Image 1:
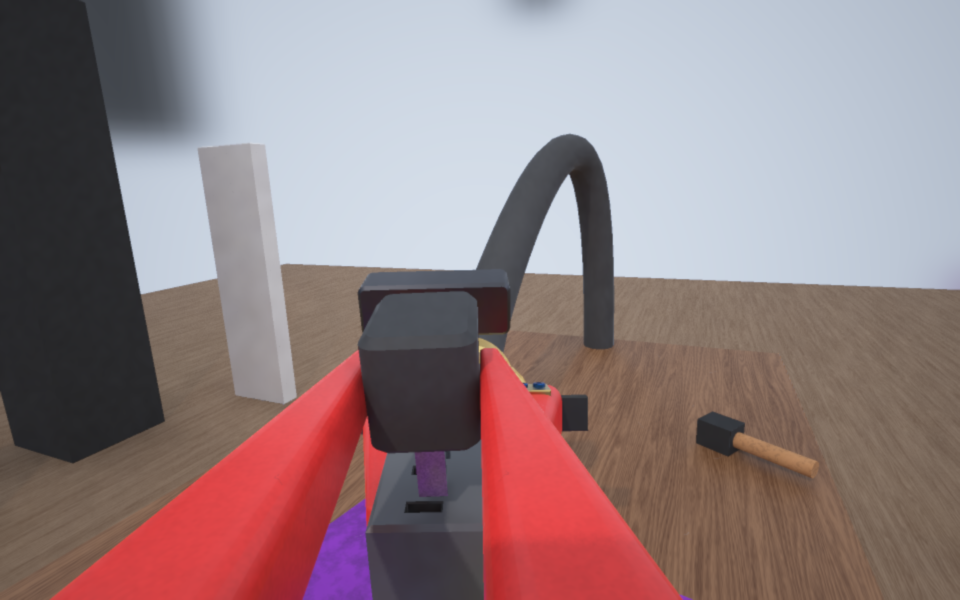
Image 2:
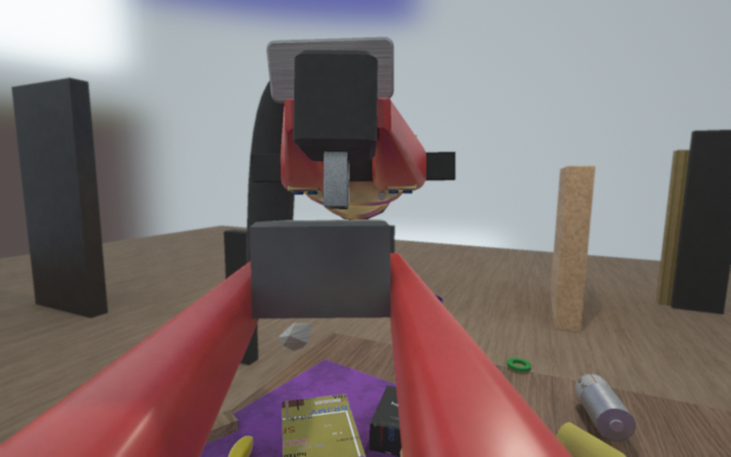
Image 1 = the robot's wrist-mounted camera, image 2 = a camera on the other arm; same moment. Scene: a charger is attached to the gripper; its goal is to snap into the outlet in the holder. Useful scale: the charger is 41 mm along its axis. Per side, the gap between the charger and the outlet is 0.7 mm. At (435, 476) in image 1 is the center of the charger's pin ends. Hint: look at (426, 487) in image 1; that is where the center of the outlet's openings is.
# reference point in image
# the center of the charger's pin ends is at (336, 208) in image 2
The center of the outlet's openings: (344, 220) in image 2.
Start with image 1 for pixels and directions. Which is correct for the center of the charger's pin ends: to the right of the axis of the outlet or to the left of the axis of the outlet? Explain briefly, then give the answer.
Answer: Tip at (435, 476), outlet at (426, 487)
Gap along the axis ≈ 3.4 mm
Pushed straight in, it lands at (436, 488)
Its miss has a component of 9.8 px to the right
Scale that way ≈ 4.3 px/mm
Offset = 9.8 / 4.3 = 2.3 mm
=> right
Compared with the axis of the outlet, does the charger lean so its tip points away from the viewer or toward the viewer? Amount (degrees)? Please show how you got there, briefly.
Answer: If it were straight, the charger would be seen about 52° from end-on
It's seen about 51° from end-on
Its rear end leans 52 - 51 = 1° toward the viewer, so its tip points away from the viewer
=> 1° away
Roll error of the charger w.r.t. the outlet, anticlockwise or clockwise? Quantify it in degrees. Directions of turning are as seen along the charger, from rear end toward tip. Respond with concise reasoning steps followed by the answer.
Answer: Across its tip, its midline runs from (422, 476) to (449, 475)
Matched to the outlet, that would run from (422, 476) to (449, 475)
So it's rolled about 0°
=> 0°
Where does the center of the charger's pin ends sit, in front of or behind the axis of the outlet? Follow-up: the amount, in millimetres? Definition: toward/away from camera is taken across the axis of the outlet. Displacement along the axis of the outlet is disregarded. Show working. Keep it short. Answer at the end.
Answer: Image 1: tip at (435, 476), outlet at (426, 487)
Image 2: tip at (336, 208), outlet at (344, 220)
Let g be the gap along the axis, d the offset away from image 1's camera, and s the offset to the right in image 1
s ≈ 2.3 mm
In image 1 it looks 2.3 mm out along the axis: 0.78 g + 0.63 d - 0.01 s = 2.3
In image 2 it looks 3.4 mm out along the axis: 1.0 g - 0.01 d = 3.4
Solving: g = 3.4 mm, d = -0.5 mm
=> 0.5 mm in front
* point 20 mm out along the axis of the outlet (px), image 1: (422, 413)
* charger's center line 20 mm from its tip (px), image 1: (429, 401)
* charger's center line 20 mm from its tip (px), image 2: (337, 140)
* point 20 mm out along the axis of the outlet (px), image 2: (344, 151)
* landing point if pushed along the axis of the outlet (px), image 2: (337, 220)
